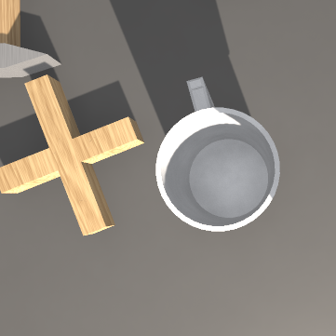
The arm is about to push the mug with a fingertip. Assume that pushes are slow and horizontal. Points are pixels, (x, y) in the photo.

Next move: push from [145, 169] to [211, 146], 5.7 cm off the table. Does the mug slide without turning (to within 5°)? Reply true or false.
false
